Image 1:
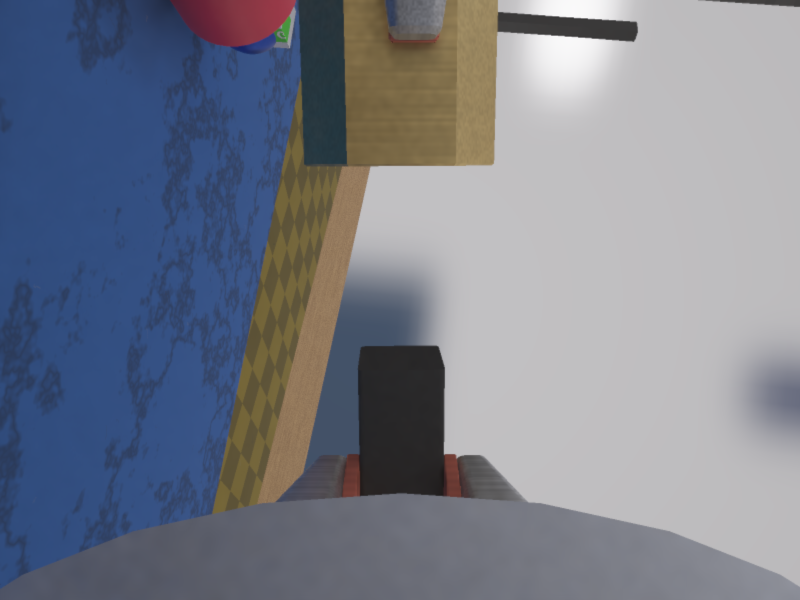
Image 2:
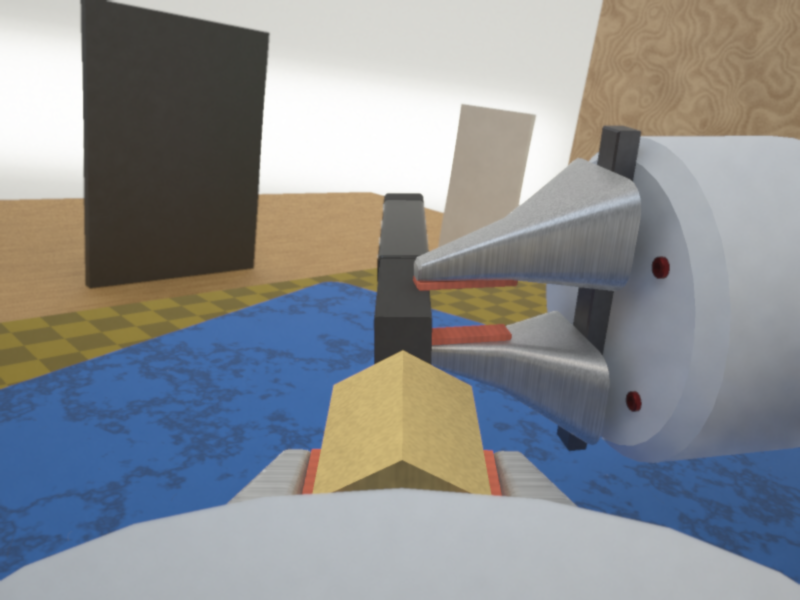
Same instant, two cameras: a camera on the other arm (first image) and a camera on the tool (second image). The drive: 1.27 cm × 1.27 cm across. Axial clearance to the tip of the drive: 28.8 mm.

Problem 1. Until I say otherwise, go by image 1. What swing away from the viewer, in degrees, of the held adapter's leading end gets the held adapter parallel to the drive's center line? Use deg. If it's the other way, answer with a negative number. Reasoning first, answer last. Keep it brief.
If it were straight, the held adapter would be seen about 90° from end-on
It's seen about 90° from end-on
Its tail end leans 90 - 90 = 0°
So: 0
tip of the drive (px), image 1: (400, 357)
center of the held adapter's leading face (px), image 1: (399, 165)
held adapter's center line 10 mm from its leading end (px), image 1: (399, 93)
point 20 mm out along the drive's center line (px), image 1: (399, 226)
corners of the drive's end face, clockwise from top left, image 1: (360, 346), (438, 345), (445, 369), (357, 370)
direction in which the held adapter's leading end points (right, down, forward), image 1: [0.00, 0.98, 0.20]
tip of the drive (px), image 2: (402, 343)
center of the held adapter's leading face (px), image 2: (402, 418)
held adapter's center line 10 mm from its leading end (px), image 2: (402, 453)
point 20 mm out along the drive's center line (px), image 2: (402, 391)
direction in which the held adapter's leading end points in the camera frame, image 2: [0.00, -0.40, 0.92]
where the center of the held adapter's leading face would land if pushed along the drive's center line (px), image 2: (402, 343)
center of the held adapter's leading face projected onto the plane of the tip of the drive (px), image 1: (400, 357)
